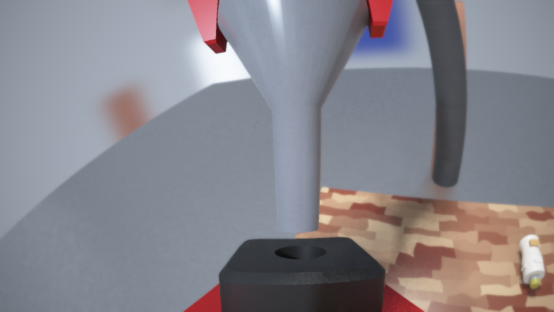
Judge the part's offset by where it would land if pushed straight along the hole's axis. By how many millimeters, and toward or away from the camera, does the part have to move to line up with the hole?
7.8 mm away from the camera.
